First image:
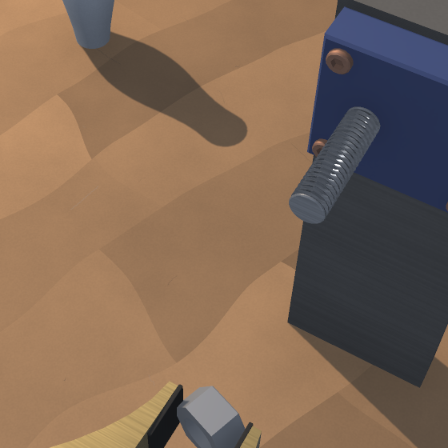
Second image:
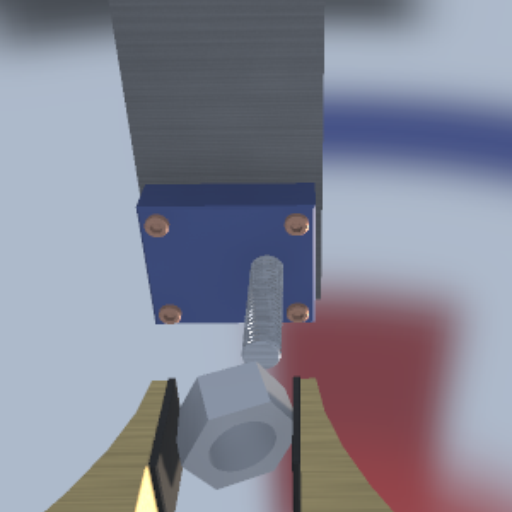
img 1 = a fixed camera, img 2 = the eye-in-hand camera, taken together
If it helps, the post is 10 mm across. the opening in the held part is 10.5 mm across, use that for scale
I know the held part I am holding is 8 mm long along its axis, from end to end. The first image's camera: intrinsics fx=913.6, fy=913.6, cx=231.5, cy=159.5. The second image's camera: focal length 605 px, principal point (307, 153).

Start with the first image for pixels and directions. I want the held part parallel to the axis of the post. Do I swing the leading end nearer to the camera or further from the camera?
further
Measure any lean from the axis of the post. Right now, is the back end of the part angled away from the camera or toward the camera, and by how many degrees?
Away from the camera, 5 degrees
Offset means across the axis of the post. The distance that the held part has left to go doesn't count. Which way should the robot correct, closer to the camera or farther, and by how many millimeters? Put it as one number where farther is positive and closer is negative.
-33 mm
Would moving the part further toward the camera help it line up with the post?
Yes
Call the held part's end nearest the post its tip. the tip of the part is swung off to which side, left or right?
right
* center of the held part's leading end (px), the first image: (225, 413)
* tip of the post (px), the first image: (306, 210)
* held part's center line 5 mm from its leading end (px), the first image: (209, 426)
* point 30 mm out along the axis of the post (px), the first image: (246, 303)
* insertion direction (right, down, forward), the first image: [0.49, -0.65, 0.58]
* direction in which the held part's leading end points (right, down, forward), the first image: [0.75, -0.50, 0.44]
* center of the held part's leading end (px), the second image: (229, 402)
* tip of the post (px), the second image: (261, 356)
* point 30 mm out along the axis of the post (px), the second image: (253, 471)
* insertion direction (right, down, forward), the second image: [-0.01, -0.49, 0.87]
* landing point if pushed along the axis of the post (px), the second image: (247, 247)
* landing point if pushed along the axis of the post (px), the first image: (299, 289)
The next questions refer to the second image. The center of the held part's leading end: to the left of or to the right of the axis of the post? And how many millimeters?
left, 5 mm
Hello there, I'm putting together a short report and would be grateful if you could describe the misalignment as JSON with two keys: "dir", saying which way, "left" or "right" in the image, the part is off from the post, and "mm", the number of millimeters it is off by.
{"dir": "left", "mm": 5}
